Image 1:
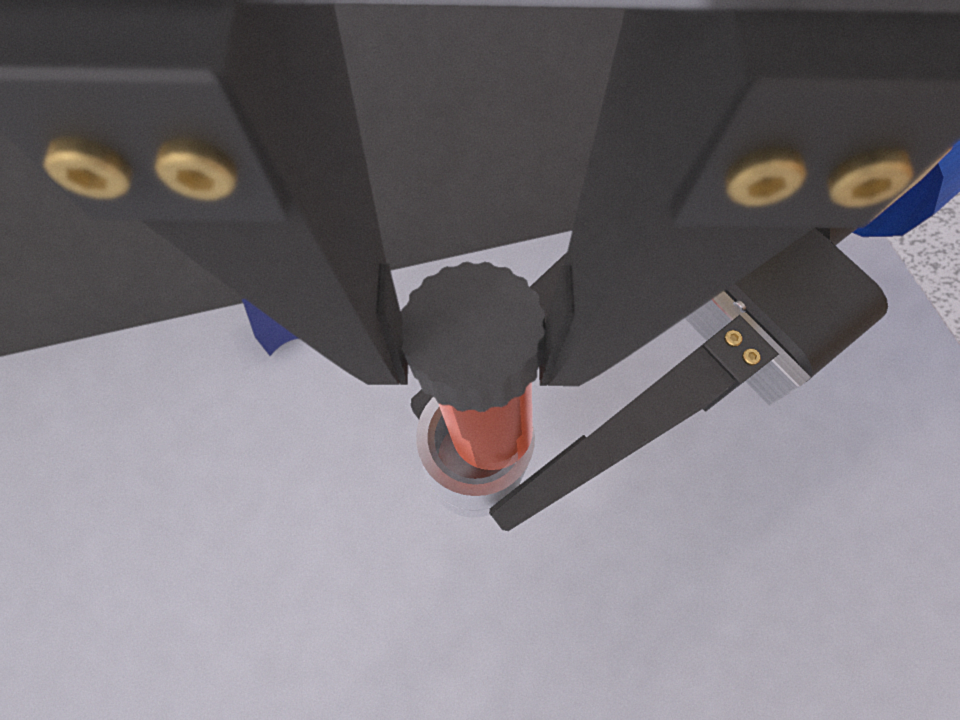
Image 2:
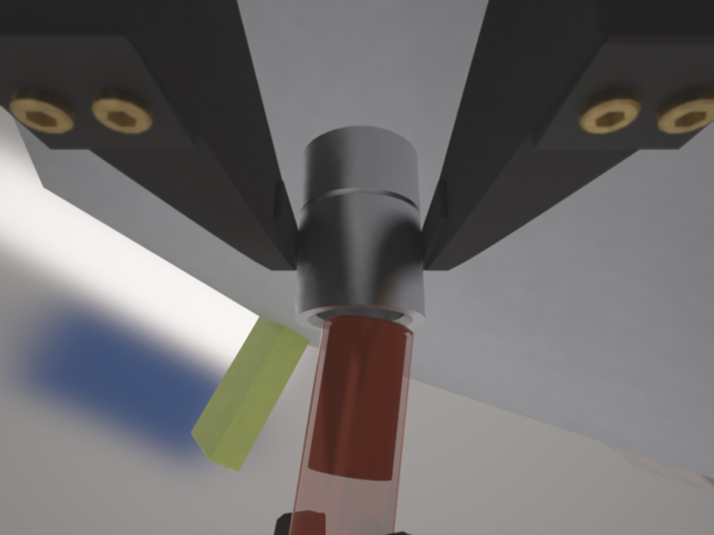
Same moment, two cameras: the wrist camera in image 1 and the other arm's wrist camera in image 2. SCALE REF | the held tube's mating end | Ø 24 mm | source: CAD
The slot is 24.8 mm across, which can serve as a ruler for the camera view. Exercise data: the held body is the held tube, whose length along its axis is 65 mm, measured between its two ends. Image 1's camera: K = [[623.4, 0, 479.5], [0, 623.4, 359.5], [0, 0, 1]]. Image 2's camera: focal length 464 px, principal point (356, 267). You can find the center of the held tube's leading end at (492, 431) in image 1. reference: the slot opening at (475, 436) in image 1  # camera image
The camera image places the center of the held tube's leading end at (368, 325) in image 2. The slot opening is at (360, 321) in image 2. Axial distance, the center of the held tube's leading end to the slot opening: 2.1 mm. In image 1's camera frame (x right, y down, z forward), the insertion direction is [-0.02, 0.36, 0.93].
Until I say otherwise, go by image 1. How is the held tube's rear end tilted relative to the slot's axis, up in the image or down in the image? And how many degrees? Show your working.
Leading end at (492, 431)
50 mm back along its center line: (477, 355)
If it were straight, that would be at (500, 374)
The difference has a component of 19.6 px up in the image
At about 4.19 px/mm, that's 19.6 / 4.19 = 4.7 mm
Its rear end leans asin(4.7 / 50) = 5° that way, so its leading end points down in the image
Answer: up, 5 degrees
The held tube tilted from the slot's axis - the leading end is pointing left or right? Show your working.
Leading end at (492, 431)
50 mm back along its center line: (477, 355)
If it were straight, that would be at (500, 374)
The difference has a component of 22.5 px left
At about 4.48 px/mm, that's 22.5 / 4.48 = 5.0 mm
Its rear end leans asin(5.0 / 50) = 6° that way, so its leading end points right
Answer: right
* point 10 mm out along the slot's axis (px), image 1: (476, 427)
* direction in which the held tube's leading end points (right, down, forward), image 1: [0.08, 0.44, 0.89]
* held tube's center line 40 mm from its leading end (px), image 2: (347, 490)
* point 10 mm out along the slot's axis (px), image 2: (360, 358)
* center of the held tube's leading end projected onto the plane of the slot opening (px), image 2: (368, 317)
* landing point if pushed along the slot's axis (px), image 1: (491, 433)
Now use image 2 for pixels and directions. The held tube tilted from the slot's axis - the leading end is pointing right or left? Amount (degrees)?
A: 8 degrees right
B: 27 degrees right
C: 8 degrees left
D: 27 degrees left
A
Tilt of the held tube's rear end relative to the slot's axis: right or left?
left
